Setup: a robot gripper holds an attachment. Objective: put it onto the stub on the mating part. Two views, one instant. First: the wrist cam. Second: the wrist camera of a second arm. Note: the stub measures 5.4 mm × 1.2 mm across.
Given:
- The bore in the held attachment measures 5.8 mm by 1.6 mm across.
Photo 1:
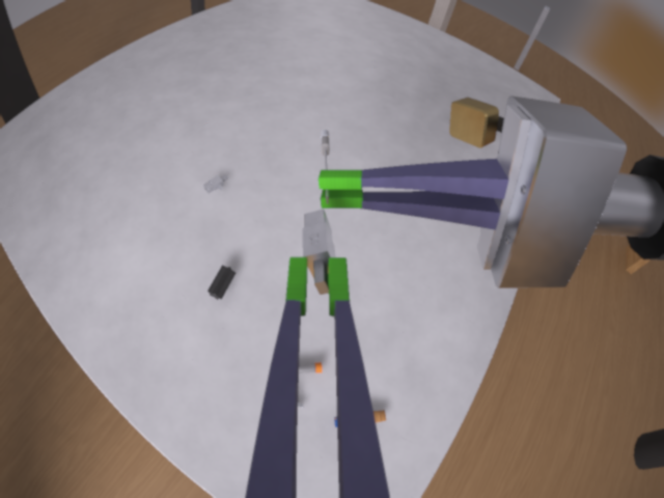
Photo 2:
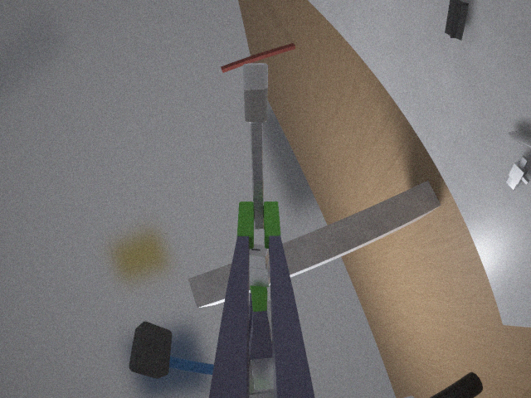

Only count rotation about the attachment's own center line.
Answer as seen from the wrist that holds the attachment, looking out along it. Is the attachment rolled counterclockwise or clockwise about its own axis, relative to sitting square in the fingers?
Counterclockwise

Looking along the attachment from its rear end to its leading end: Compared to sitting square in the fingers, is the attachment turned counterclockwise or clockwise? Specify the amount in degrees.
Counterclockwise, 17°

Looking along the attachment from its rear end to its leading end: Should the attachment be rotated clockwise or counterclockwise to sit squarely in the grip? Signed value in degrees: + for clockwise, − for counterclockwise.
17

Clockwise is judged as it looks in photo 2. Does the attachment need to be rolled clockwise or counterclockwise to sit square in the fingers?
Counterclockwise

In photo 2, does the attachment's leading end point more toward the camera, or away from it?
Toward
